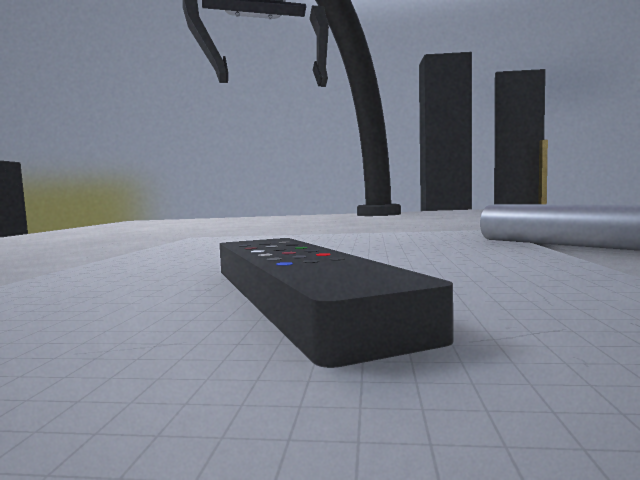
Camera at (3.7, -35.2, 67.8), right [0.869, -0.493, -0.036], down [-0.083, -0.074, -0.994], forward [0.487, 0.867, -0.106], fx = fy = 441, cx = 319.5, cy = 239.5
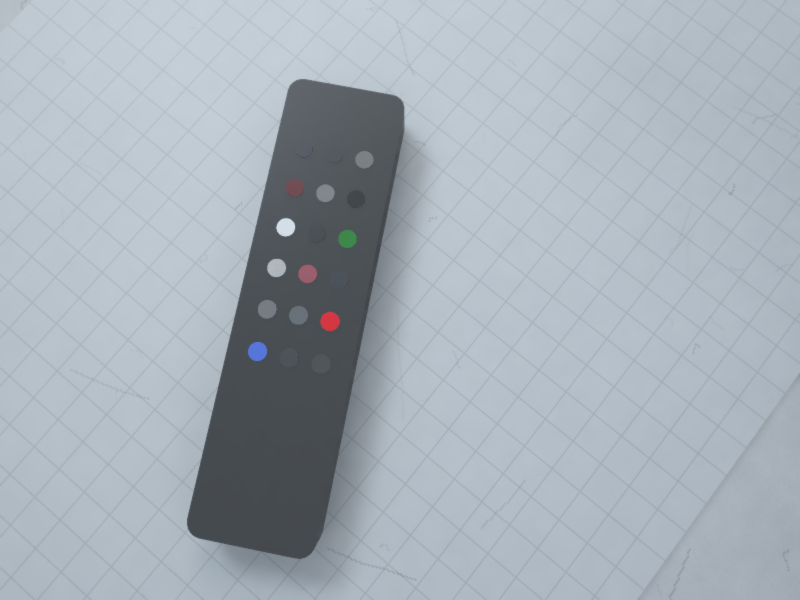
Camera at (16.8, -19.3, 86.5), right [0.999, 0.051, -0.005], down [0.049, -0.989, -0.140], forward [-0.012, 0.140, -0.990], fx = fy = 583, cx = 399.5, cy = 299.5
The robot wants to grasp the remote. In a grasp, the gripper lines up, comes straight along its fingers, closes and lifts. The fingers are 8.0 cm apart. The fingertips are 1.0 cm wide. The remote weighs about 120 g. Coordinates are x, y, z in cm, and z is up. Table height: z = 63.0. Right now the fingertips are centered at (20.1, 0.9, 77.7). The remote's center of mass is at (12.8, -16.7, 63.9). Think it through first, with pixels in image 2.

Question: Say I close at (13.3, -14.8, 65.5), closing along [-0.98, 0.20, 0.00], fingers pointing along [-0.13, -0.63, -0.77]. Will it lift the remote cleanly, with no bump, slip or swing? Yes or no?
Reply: Open fingertips: (209, 225) and (418, 278)
Their height above the table: 2.5 cm
Way in: clear.
Between the pads: nothing. They close 0.5 cm short of it.
Answer: No
